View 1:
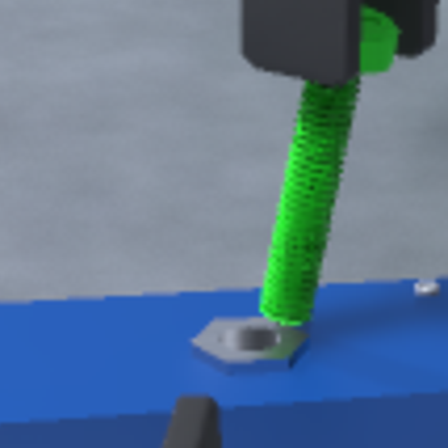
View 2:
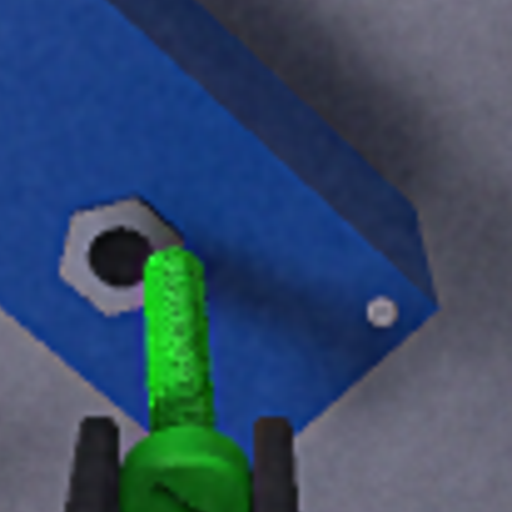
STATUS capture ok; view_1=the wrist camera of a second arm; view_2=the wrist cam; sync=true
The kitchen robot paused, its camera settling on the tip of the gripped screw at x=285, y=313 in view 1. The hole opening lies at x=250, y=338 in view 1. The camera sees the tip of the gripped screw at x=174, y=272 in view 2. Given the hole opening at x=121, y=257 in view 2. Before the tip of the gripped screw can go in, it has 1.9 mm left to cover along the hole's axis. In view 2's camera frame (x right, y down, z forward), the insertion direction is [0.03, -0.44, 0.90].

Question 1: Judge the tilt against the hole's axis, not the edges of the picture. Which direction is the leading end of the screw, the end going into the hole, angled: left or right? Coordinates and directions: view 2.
left
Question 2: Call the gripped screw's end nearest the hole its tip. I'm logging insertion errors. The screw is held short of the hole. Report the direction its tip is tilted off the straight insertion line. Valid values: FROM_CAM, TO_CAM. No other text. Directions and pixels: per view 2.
TO_CAM
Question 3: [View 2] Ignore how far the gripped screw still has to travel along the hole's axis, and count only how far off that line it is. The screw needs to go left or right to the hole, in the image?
Left
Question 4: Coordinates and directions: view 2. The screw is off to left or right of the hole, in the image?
Right
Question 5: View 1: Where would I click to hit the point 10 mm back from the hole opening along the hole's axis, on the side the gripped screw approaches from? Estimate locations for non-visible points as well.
x=250, y=273
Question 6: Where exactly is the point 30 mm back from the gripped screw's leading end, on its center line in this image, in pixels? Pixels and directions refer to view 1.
x=324, y=121
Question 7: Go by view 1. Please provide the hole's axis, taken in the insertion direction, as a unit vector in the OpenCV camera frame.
[-0.04, 0.93, 0.37]
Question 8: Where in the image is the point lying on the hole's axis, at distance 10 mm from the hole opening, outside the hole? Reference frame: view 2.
x=116, y=291
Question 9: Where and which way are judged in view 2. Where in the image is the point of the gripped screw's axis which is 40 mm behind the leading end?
x=185, y=477
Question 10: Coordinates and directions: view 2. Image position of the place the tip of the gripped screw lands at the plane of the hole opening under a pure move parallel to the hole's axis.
x=174, y=265
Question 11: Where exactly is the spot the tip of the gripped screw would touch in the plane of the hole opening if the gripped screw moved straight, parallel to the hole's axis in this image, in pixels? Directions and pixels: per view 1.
x=285, y=325
